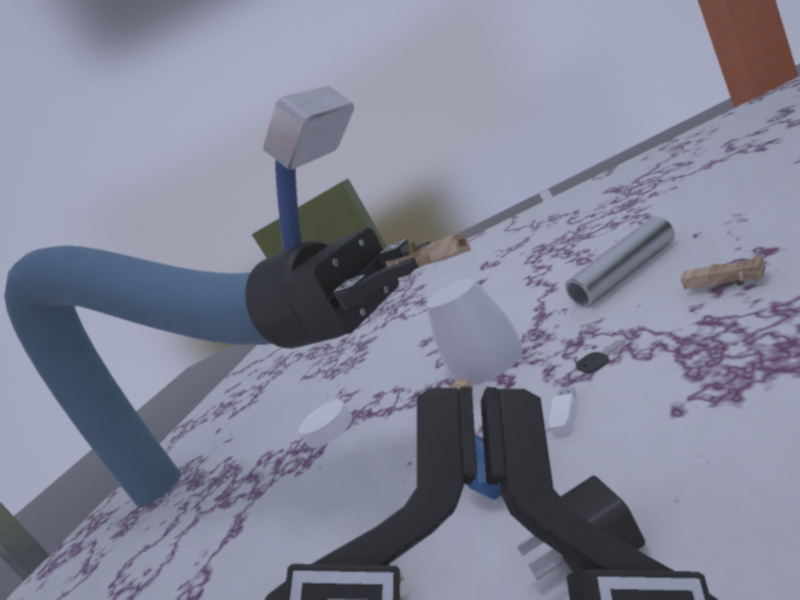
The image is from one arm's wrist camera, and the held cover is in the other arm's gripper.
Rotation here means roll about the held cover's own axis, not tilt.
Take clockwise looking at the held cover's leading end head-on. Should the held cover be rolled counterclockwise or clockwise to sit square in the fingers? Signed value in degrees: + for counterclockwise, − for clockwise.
21
